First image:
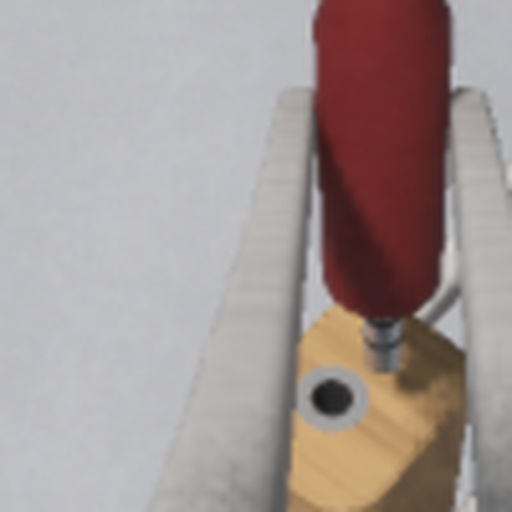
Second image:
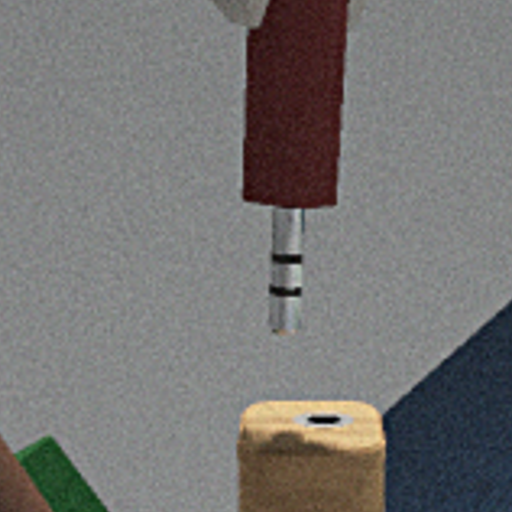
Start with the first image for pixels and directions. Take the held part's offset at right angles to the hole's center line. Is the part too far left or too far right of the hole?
right
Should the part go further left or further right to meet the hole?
left
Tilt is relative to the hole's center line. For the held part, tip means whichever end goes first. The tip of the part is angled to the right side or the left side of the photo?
It is angled to the right side.
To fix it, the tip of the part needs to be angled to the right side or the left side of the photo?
It needs to be angled to the left side.
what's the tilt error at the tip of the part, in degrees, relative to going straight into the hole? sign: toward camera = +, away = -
+2°
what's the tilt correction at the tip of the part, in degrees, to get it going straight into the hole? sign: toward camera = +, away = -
-2°
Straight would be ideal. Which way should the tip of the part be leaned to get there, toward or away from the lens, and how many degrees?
Away from the lens, 2°
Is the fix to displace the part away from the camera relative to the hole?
Yes
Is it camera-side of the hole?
Yes.
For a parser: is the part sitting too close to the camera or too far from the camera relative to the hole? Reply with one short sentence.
It is too close to the camera.
